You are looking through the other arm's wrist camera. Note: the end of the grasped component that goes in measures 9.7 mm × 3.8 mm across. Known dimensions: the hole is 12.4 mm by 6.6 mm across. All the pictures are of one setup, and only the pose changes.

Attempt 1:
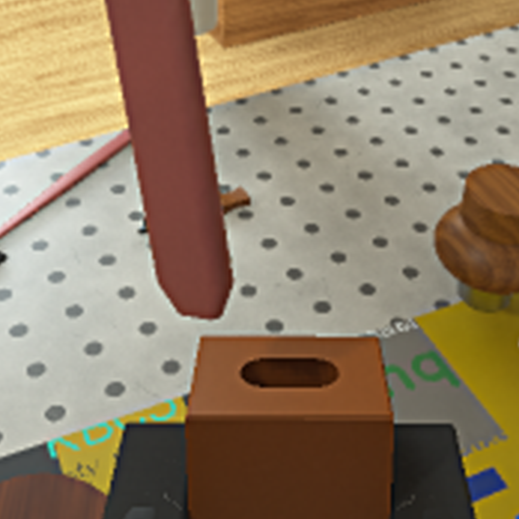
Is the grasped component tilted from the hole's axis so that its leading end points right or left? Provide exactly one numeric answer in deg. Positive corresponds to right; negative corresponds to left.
7
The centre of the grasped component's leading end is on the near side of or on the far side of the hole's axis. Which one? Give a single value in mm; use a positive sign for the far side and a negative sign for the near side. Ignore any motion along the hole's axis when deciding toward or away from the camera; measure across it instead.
-6

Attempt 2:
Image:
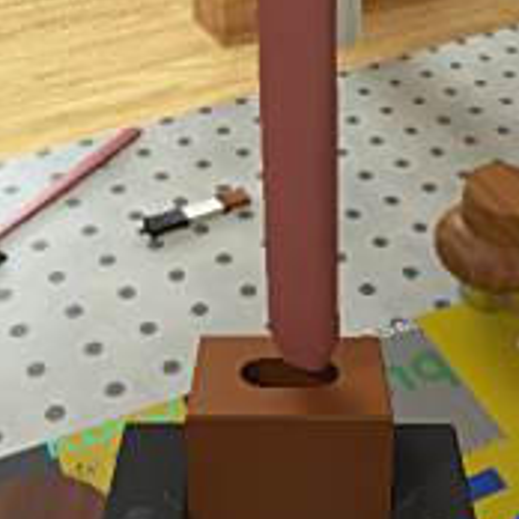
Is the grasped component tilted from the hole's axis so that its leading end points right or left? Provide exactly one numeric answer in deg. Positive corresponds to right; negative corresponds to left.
2
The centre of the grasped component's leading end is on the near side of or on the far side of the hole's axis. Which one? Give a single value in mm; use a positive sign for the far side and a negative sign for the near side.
0

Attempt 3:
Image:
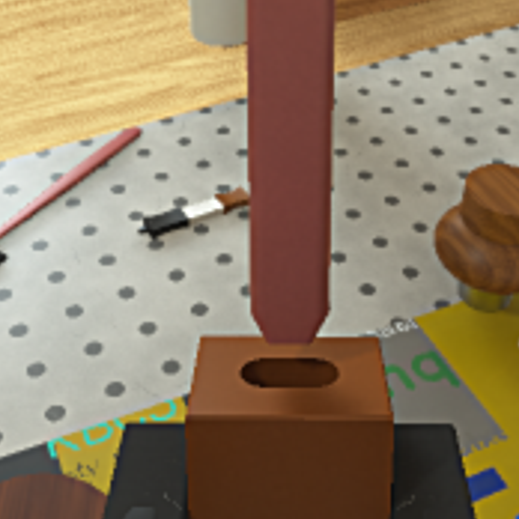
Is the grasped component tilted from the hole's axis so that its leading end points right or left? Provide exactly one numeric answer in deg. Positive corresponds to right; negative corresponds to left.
0
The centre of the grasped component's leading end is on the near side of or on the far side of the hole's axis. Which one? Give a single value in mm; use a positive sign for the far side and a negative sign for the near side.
0

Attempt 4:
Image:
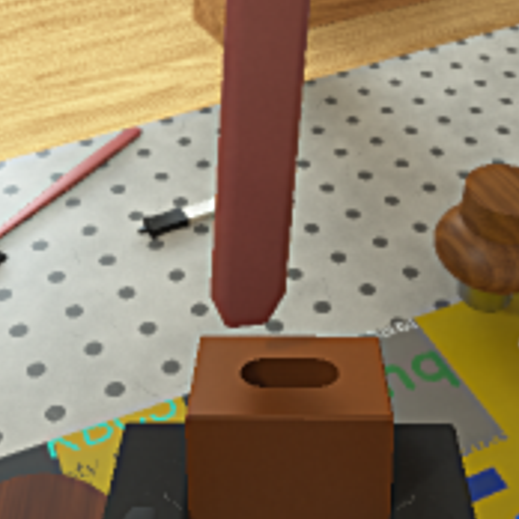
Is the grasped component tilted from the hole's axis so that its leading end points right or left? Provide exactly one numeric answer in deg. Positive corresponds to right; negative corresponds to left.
-4
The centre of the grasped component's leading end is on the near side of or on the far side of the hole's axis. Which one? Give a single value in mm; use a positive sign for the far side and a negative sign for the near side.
2

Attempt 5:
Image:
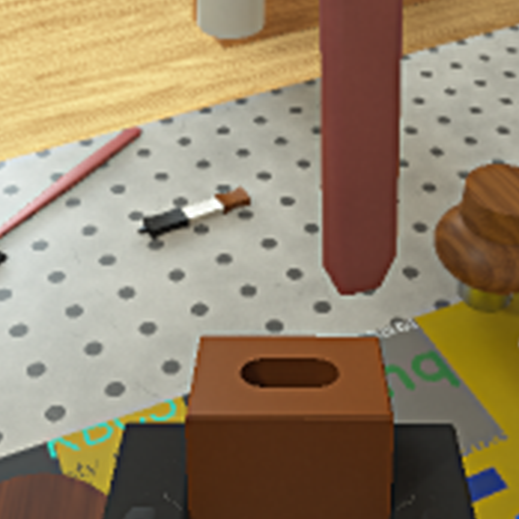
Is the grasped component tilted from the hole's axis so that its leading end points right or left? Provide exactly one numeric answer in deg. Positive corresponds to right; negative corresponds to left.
1
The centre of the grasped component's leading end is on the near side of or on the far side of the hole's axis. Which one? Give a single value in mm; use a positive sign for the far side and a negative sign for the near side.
1

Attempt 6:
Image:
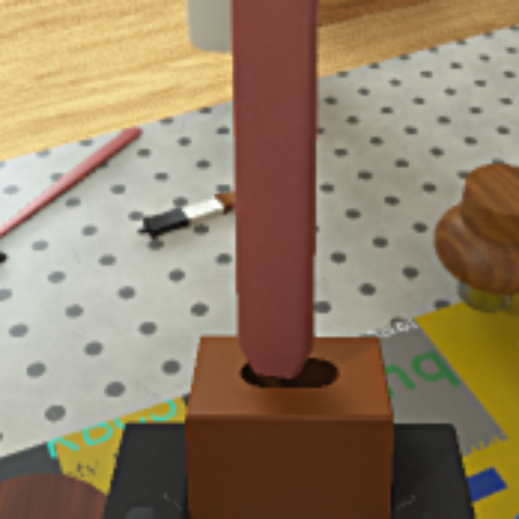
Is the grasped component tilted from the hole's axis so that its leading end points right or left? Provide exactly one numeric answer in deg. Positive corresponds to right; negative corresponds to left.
0
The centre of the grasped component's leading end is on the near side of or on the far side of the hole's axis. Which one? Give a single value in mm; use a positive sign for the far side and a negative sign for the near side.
0
